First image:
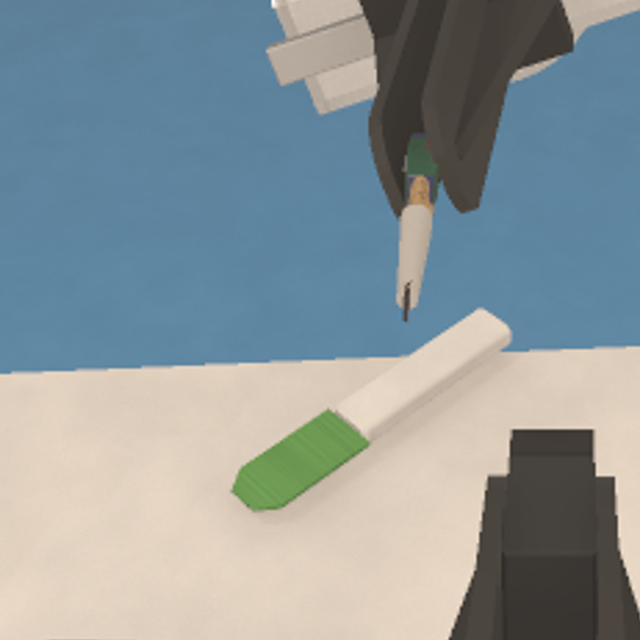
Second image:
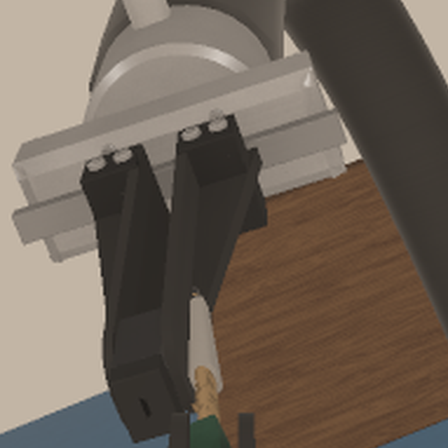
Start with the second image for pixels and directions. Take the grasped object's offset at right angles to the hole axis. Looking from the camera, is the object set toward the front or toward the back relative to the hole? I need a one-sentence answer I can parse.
It is set toward the front.
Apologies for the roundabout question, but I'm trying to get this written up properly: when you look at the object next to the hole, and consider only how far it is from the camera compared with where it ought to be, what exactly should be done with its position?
Move it farther from the camera
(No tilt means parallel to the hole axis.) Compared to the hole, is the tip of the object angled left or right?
Left.
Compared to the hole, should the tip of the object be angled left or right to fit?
Right.
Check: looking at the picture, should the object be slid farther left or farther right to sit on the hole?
Farther left
